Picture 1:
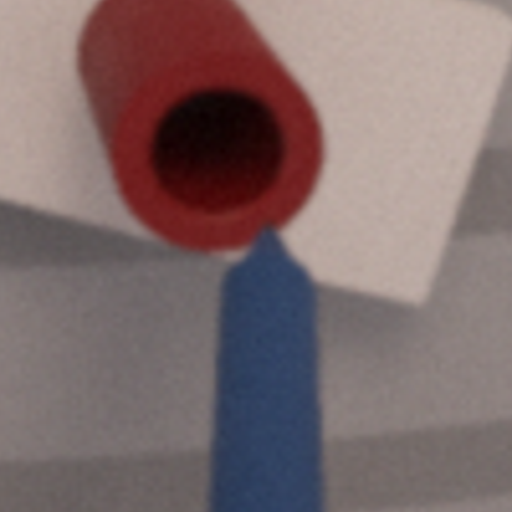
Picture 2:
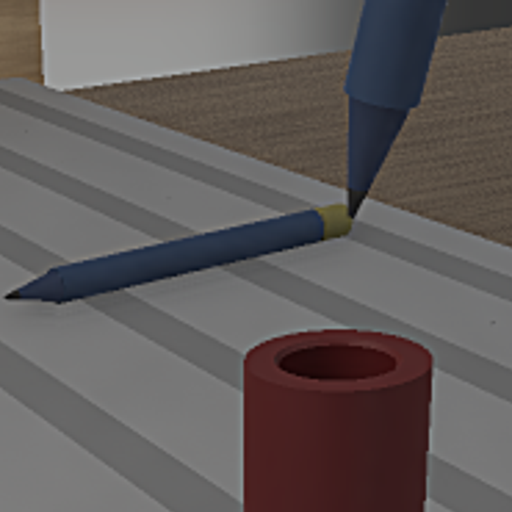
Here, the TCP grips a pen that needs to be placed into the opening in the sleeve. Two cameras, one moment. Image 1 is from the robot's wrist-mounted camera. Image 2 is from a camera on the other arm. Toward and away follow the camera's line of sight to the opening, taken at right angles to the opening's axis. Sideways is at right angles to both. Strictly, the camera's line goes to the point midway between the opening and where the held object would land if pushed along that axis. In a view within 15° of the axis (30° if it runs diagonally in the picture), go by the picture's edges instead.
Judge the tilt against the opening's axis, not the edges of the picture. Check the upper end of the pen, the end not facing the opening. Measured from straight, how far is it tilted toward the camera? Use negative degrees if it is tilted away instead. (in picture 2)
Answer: 4°

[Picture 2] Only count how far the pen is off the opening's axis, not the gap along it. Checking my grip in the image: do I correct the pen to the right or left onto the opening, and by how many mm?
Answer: Left, 1.1 mm

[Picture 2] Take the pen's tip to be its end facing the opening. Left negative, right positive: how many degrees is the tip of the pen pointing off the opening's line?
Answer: -12°

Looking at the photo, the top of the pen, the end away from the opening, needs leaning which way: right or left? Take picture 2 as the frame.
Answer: left

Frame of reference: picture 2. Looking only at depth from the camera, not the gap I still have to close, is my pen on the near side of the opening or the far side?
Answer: It's on the far side.

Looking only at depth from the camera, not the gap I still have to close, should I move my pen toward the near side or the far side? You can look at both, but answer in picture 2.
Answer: Toward the near side.

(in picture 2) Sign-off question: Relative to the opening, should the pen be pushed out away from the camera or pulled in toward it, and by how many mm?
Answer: In toward the camera, 3.9 mm
